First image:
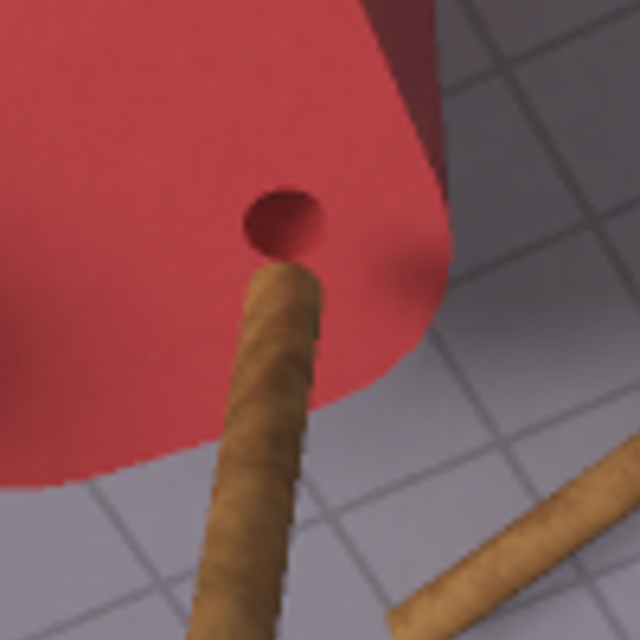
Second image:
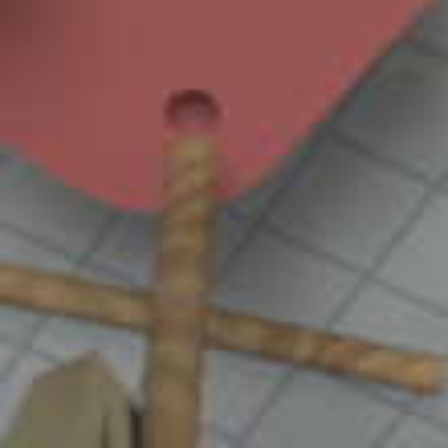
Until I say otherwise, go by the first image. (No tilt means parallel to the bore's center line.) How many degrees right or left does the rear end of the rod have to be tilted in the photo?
5° right.

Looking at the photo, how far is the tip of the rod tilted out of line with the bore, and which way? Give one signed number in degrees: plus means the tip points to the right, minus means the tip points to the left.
5°

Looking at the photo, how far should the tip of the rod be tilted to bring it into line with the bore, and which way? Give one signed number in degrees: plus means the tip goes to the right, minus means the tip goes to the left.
-5°
